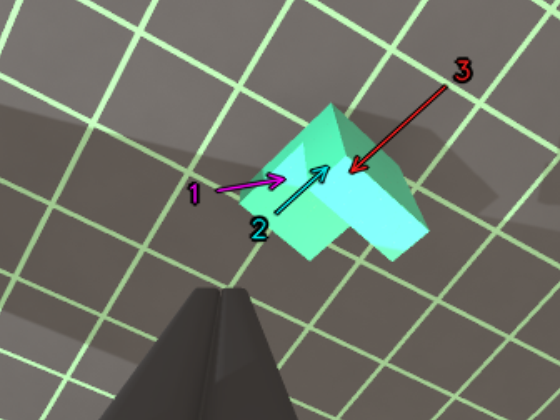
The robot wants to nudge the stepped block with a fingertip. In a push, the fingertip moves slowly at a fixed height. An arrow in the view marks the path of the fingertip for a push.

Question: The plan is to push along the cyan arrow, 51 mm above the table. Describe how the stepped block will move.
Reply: It slides, and turns clockwise by about 30° (seen from above).
